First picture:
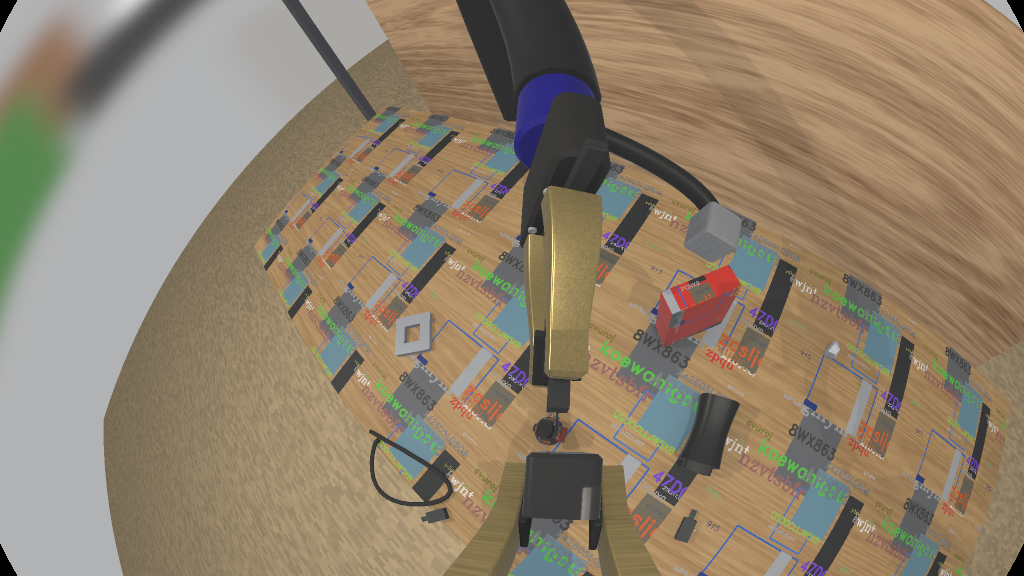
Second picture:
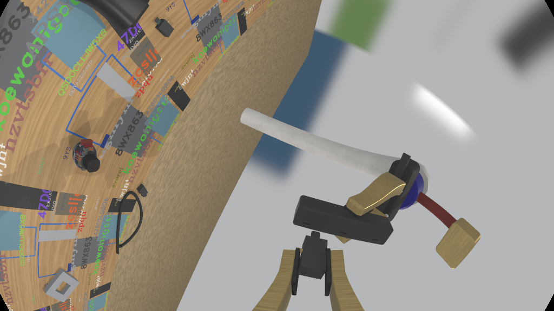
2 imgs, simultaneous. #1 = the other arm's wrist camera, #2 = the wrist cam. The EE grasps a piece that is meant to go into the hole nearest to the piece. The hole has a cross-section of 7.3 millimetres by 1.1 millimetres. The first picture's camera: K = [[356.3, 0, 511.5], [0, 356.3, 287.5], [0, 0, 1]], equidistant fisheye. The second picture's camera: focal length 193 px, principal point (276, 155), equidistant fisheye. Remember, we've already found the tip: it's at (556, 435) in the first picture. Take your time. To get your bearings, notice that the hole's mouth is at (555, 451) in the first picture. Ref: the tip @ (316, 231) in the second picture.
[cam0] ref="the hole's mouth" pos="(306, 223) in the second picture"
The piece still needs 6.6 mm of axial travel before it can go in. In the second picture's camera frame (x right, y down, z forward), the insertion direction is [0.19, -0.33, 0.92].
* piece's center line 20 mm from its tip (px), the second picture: (313, 252)

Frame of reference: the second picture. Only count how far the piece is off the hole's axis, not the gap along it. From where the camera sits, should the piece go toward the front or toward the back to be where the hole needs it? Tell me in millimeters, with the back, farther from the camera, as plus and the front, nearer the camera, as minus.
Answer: -2 mm

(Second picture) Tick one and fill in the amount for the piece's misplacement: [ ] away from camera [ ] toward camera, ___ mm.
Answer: Away from camera, 2 mm
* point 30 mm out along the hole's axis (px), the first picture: (558, 383)

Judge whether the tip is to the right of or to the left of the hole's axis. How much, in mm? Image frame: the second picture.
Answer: right, 7 mm

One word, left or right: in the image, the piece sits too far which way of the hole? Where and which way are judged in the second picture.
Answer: right
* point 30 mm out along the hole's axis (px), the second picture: (302, 253)
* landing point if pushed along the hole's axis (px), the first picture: (555, 451)
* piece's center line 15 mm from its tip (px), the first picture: (557, 400)
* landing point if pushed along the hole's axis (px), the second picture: (316, 226)

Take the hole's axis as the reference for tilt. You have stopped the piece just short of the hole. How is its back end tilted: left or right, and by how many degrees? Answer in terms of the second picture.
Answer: Left, 2°

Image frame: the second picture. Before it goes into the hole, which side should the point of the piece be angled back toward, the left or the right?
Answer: It should be angled back toward the left.

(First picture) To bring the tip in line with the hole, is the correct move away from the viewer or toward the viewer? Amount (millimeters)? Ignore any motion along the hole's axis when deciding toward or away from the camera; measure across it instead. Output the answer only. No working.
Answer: away, 8 mm

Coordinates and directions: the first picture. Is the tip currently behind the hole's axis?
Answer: no
